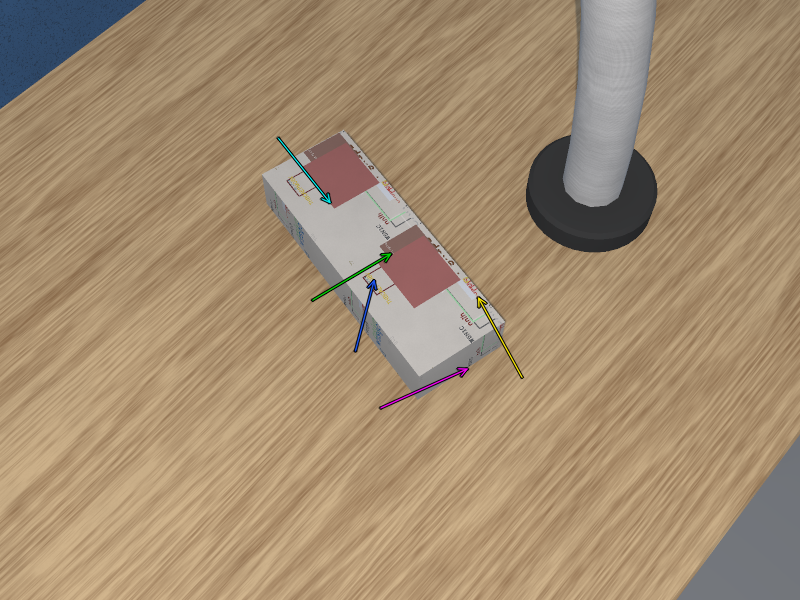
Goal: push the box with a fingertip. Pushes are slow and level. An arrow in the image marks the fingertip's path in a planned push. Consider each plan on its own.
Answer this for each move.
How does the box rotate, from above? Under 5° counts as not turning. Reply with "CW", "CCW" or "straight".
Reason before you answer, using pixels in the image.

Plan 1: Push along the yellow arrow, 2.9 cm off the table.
Center of mass: [379, 259]
Path: [522, 377] to [478, 298]
Looking along the push, its line passes 4.4 cm right of the center of mass.
Pushing on the right turns it counterclockwise.
Answer: CCW

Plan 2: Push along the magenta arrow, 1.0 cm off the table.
Center of mass: [379, 259]
Path: [380, 408] to [466, 369]
Looking along the push, its line passes 9.4 cm right of the center of mass.
Pushing on the right turns it counterclockwise.
Answer: CCW
